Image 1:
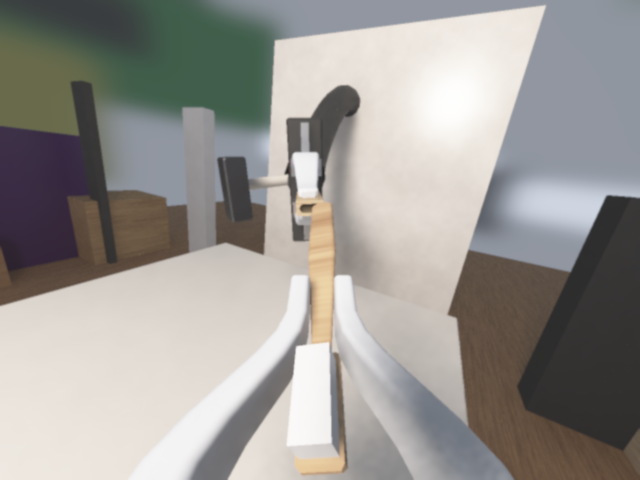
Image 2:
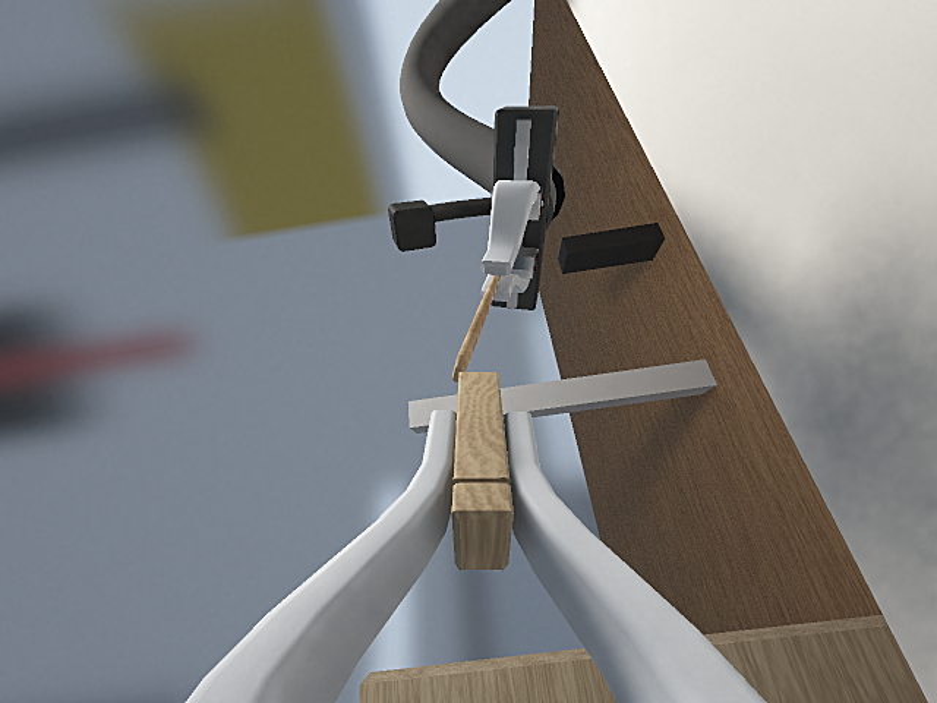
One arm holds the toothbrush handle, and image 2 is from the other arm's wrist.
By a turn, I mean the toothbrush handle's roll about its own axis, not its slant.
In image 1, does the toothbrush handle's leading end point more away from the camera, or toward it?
away
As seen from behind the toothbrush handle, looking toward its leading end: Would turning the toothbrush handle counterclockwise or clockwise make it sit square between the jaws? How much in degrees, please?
13 degrees clockwise
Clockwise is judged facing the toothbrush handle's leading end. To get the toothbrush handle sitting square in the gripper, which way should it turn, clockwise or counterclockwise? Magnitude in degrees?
13 degrees counterclockwise
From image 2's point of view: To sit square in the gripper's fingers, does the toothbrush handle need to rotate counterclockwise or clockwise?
counterclockwise
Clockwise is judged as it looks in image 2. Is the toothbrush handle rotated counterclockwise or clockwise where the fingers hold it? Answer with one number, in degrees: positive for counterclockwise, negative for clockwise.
-13
